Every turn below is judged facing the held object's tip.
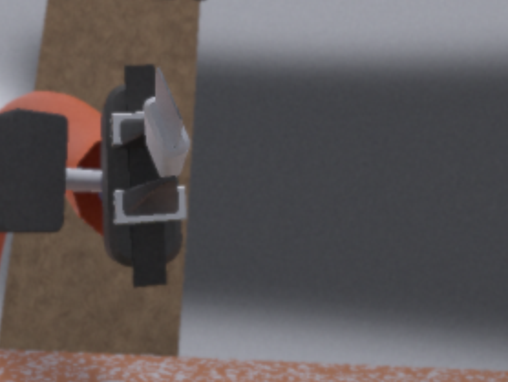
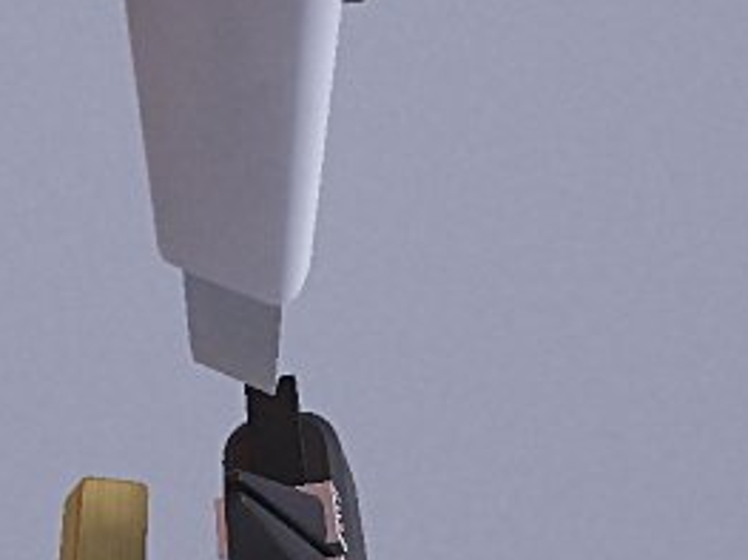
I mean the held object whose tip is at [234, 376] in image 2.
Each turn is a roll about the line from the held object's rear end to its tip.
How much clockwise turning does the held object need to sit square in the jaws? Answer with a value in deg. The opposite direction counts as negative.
20.0
